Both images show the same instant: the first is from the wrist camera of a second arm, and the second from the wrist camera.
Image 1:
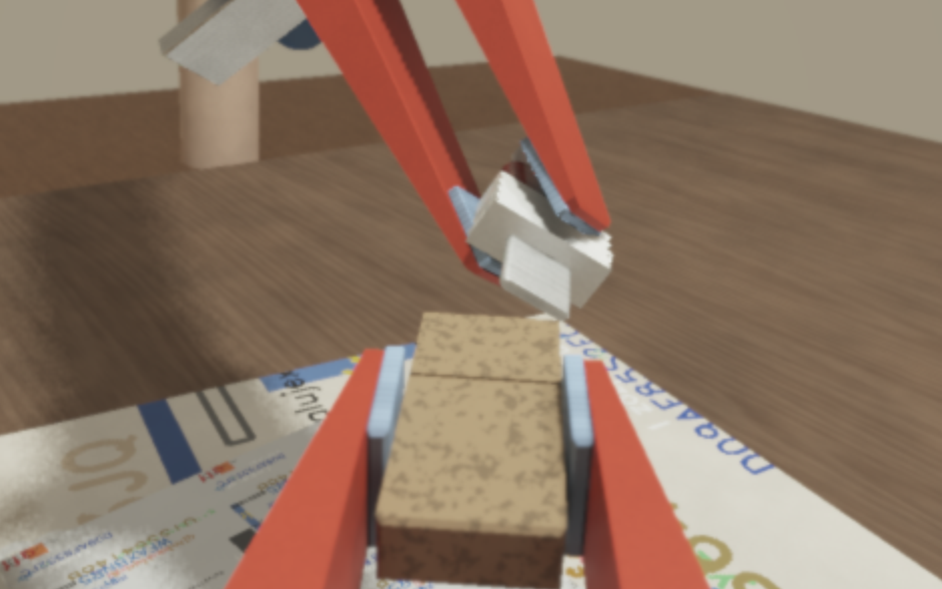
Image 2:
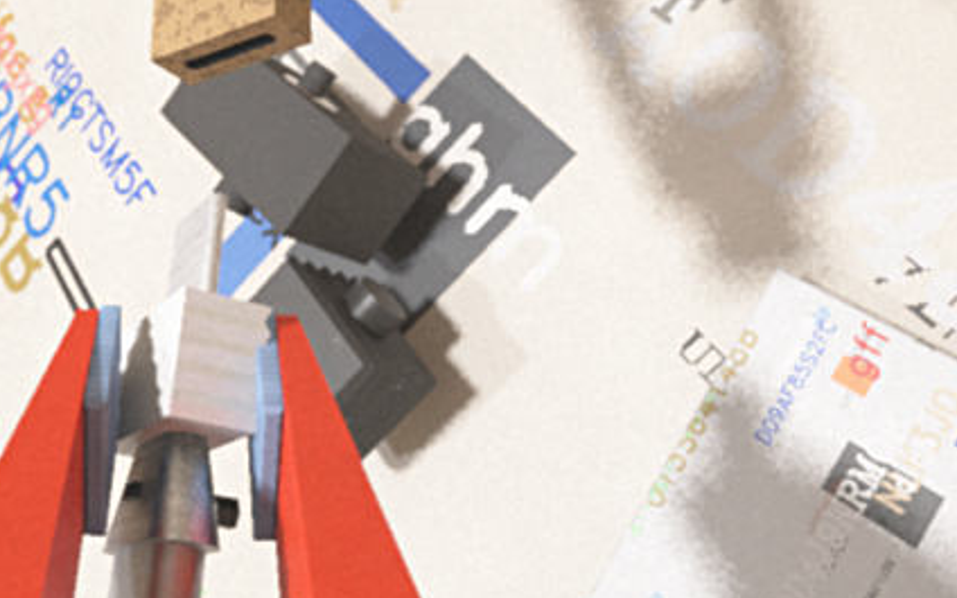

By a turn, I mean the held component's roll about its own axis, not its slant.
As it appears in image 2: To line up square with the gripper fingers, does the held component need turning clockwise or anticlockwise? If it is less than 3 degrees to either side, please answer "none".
Anticlockwise
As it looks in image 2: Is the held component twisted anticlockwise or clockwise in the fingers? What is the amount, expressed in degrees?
21 degrees clockwise
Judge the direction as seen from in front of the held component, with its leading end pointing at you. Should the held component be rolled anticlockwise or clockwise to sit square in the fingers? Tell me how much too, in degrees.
21 degrees clockwise
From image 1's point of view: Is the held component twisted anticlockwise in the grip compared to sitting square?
Yes
